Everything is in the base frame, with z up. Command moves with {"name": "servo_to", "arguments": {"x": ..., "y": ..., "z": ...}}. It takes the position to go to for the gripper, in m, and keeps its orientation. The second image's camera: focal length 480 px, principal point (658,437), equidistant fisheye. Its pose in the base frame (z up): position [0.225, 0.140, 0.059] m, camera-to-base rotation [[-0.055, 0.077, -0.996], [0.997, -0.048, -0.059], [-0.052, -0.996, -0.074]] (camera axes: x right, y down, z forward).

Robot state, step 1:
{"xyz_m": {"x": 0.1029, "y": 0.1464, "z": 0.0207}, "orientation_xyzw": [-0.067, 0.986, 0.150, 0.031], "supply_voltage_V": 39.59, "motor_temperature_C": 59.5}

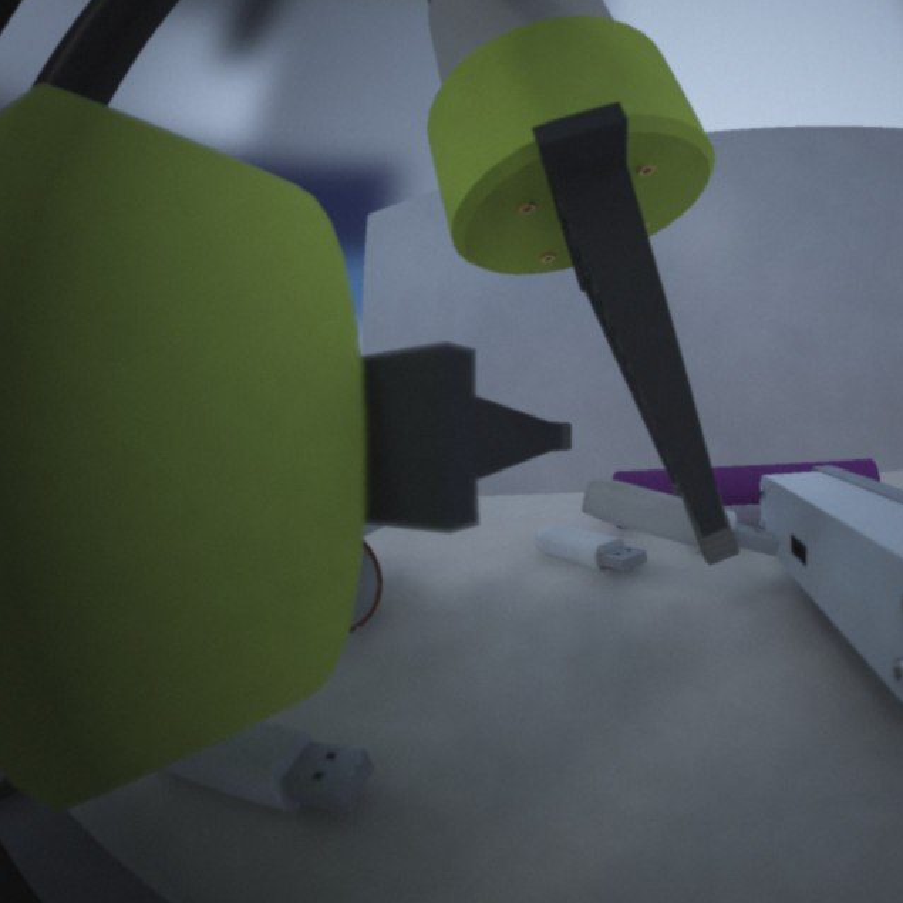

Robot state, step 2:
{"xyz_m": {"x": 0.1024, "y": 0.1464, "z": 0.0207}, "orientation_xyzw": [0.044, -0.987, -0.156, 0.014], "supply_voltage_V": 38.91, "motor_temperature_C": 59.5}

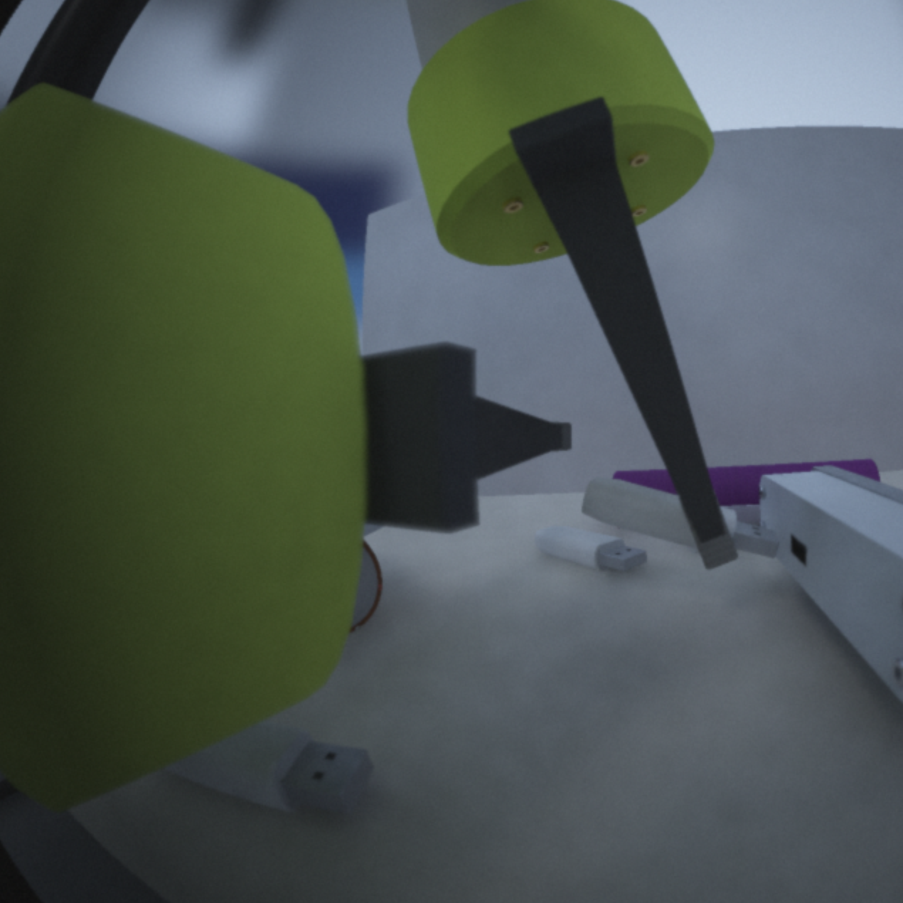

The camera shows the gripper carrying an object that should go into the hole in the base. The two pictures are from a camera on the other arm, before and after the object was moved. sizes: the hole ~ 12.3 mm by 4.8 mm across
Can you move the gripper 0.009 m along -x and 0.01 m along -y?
{"name": "servo_to", "arguments": {"x": 0.0934, "y": 0.1364, "z": 0.0207}}
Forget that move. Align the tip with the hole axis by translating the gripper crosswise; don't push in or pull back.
{"name": "servo_to", "arguments": {"x": 0.1105, "y": 0.1471, "z": 0.0211}}
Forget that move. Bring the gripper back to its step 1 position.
{"name": "servo_to", "arguments": {"x": 0.1029, "y": 0.1464, "z": 0.0207}}
